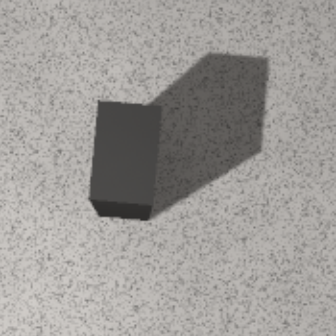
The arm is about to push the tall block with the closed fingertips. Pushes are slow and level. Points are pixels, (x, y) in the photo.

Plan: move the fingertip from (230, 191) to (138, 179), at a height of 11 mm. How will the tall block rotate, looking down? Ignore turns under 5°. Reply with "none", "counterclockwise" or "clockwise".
none
